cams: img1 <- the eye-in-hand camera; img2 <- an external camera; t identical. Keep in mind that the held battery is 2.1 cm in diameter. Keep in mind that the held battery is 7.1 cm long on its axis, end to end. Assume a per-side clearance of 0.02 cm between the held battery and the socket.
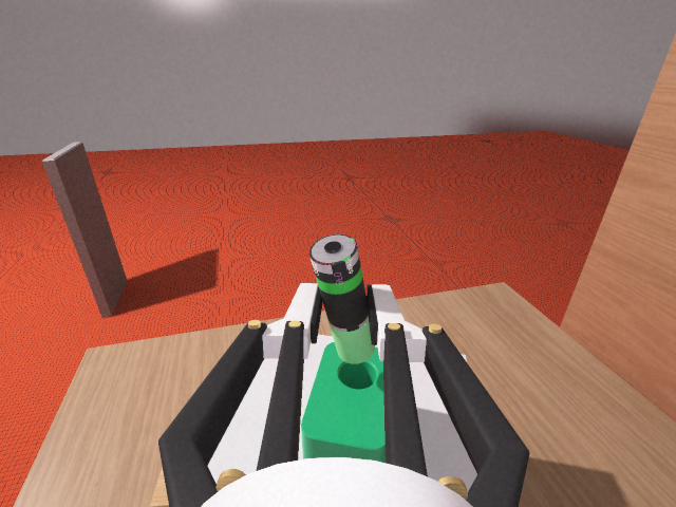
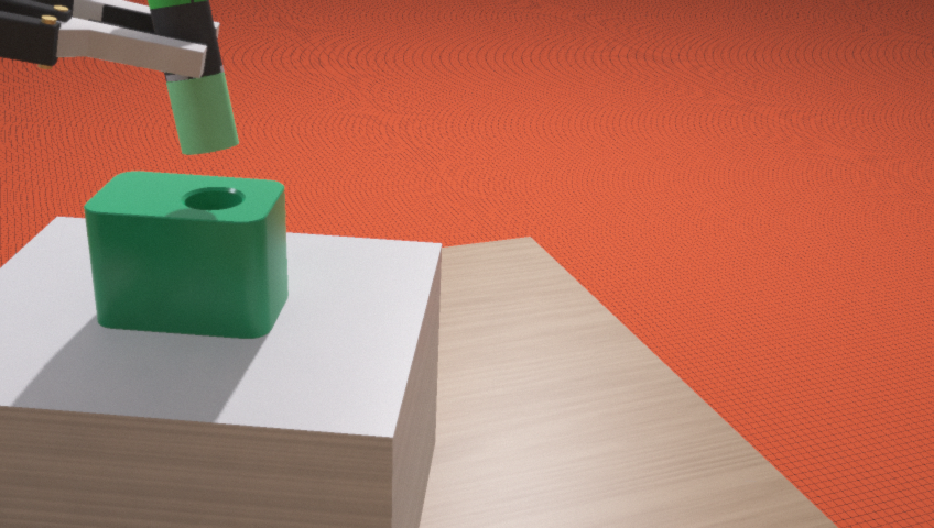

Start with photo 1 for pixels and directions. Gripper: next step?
Swing the held battery's top 10° right and 11° away from the camera, pivoting on its leading end. Shift the held battery 1.8 mm right. Then slide it straight in.
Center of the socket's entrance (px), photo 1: (357,372)
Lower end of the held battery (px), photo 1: (356,347)
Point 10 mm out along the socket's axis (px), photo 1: (358,359)
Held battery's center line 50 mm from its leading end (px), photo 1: (340,282)
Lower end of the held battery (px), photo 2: (210,148)
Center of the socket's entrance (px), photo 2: (213,198)
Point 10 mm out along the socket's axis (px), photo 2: (211,173)
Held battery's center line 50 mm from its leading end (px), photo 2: (181,12)
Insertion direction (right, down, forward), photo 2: [-0.04, 0.90, 0.43]
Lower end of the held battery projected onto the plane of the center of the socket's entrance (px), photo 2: (214,196)
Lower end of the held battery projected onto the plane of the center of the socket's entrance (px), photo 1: (354,372)
